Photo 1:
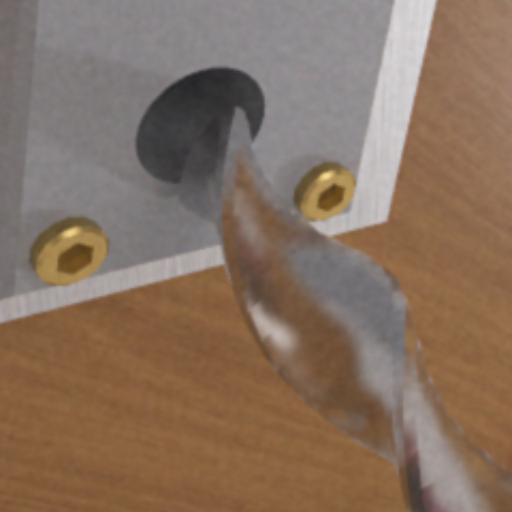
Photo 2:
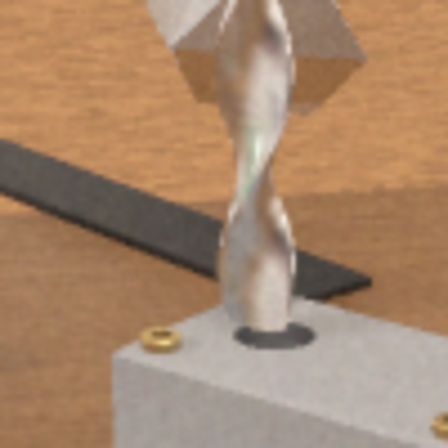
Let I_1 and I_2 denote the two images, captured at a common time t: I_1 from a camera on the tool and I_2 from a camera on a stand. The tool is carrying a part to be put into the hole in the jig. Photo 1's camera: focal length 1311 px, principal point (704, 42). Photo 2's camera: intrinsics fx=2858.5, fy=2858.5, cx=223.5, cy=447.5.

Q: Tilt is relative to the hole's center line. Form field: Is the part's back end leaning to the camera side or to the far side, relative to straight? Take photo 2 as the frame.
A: The back end leans 4° to the far side.
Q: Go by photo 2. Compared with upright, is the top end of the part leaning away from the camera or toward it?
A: away
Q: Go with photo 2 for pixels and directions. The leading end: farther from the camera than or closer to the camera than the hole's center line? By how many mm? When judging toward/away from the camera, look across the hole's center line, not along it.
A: 1 mm farther
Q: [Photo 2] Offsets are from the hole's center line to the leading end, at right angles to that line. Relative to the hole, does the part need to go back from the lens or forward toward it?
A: Forward toward the lens, 1 mm.
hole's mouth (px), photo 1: (202, 126)
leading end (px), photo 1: (213, 160)
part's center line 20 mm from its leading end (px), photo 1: (310, 288)
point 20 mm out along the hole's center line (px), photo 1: (308, 239)
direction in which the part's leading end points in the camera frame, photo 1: [-0.64, -0.53, 0.55]
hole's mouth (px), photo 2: (274, 335)
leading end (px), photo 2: (256, 322)
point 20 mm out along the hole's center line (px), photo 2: (275, 216)
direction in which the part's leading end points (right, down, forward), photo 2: [0.02, 0.94, 0.33]
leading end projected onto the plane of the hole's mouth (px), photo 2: (256, 332)
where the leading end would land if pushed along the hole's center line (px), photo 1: (205, 151)
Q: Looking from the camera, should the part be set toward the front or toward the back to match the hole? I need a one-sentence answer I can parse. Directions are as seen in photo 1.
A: It should be set toward the front.
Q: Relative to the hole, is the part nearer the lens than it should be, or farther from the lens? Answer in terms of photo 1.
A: Farther
